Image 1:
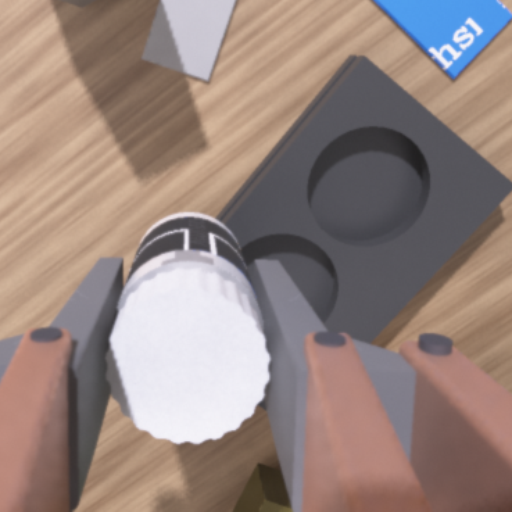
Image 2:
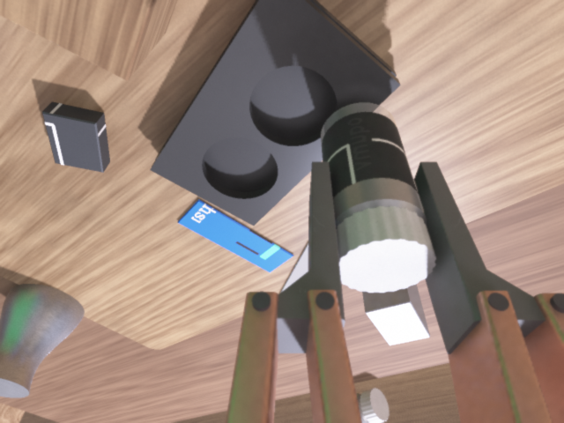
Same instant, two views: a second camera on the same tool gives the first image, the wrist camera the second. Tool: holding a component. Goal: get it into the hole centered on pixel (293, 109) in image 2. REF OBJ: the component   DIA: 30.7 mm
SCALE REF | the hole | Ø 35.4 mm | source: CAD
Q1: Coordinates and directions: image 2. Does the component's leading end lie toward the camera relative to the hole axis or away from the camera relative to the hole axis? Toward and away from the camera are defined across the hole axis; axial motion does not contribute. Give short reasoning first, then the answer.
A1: Image 2: leading end at (357, 132), hole at (293, 109)
Image 1: leading end at (189, 263), hole at (279, 290)
Let g be the gap along the axis, d the offset away from image 2's camera, and s the offset to the right in image 2
s ≈ 25.3 mm
In image 2 it looks 8.0 mm out along the axis: 0.47 g + 0.87 d - 0.15 s = 8.0
In image 1 it looks -16.8 mm out along the axis: 0.44 g - 0.86 d - 0.25 s = -16.8
Solving: g = 1.3 mm, d = 12.9 mm
So: Away
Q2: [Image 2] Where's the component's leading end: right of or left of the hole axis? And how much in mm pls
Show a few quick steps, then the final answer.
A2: Leading end at (357, 132), hole at (293, 109)
Gap along the axis ≈ 1.5 mm
Pushed straight in, it lands at (357, 130)
Its miss has a component of 62.2 px right
Scale that way ≈ 2.46 px/mm
Offset = 62.2 / 2.46 = 25.3 mm
So: 25.3 mm right
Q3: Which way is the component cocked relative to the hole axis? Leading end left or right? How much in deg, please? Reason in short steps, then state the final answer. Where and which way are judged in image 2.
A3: Leading end at (357, 132)
50 mm back along its center line: (376, 226)
If it were straight, that would be at (373, 216)
The difference has a component of 3.1 px right
At about 3.18 px/mm, that's 3.1 / 3.18 = 1.0 mm
Its back end leans asin(1.0 / 50) = 1° that way, so its leading end points left
So: 1 degree left
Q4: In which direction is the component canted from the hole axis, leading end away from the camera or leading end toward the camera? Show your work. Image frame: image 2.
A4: Leading end at (357, 132)
50 mm back along its center line: (376, 226)
If it were straight, that would be at (373, 216)
The difference has a component of 10.6 px away from the camera
At about 2.18 px/mm, that's 10.6 / 2.18 = 4.9 mm
Its back end leans asin(4.9 / 50) = 6° that way, so its leading end points toward the camera
So: Toward
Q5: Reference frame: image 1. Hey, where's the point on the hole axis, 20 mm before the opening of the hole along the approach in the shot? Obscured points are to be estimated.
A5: (292, 322)
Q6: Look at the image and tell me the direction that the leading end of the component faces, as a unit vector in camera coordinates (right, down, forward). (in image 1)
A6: [0.01, -0.14, 0.99]
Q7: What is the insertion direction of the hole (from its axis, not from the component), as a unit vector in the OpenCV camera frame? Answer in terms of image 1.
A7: [-0.03, -0.23, 0.97]
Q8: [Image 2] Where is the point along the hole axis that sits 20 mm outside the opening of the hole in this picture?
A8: (291, 136)
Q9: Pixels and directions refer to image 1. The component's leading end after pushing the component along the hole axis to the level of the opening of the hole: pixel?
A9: (188, 261)
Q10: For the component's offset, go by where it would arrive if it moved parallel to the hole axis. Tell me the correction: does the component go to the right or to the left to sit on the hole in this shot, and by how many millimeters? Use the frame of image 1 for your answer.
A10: To the right, 23.4 millimeters
